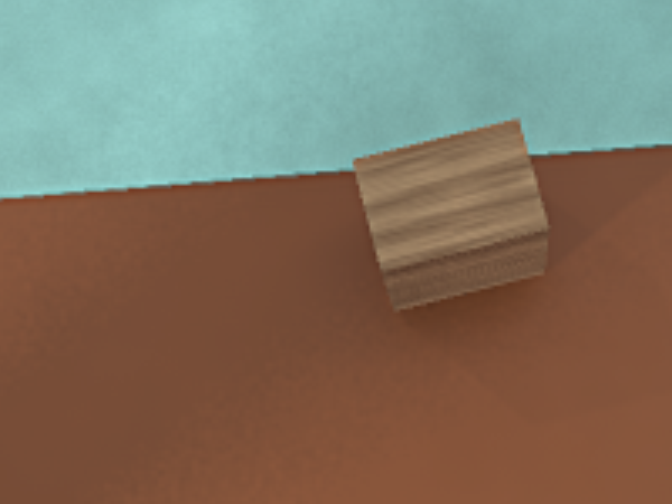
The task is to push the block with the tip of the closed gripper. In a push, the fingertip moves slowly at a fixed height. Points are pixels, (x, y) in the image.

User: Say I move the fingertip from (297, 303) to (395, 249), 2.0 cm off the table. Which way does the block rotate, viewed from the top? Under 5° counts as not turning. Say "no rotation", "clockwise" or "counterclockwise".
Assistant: no rotation
